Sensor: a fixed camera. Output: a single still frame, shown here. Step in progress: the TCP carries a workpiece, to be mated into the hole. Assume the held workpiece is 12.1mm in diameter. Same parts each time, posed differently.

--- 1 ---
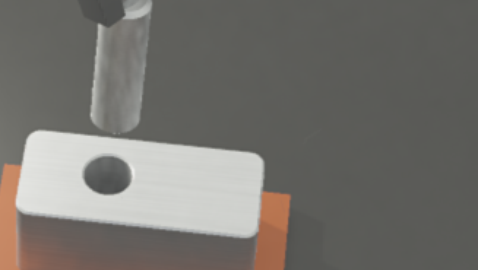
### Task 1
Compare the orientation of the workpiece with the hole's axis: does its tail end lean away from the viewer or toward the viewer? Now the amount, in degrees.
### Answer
Away, 8.5°
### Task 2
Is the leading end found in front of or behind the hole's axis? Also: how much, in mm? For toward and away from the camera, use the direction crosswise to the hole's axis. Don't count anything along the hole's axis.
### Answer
In front, 1.0 mm
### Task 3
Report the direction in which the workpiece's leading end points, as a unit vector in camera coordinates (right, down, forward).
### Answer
[-0.06, 0.77, 0.64]

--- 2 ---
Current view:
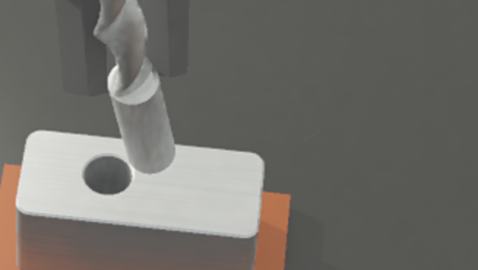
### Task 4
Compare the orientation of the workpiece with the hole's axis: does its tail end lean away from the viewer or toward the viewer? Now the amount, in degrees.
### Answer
Toward, 11.2°
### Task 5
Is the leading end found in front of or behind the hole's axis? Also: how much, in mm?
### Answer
In front, 5.1 mm
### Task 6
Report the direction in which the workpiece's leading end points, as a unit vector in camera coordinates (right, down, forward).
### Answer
[0.14, 0.51, 0.85]

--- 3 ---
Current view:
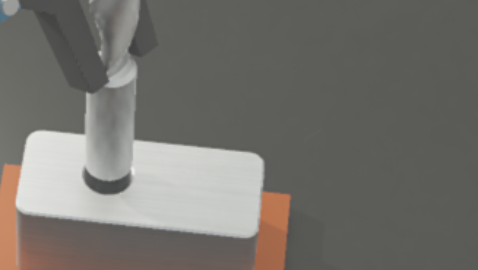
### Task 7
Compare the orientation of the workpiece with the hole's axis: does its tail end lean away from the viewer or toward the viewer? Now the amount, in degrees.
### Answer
0.0°
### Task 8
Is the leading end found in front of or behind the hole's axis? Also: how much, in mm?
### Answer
0.0 mm
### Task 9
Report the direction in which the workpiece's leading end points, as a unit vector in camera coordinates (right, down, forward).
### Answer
[-0.01, 0.67, 0.74]

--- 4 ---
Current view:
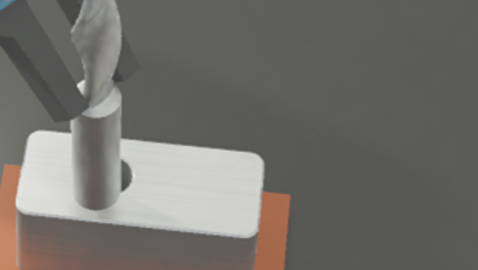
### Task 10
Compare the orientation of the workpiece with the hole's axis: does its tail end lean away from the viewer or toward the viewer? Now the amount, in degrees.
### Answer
Away, 0.2°
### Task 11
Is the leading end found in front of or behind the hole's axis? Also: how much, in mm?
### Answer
In front, 8.6 mm
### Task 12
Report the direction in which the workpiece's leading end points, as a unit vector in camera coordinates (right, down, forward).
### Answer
[0.01, 0.67, 0.74]
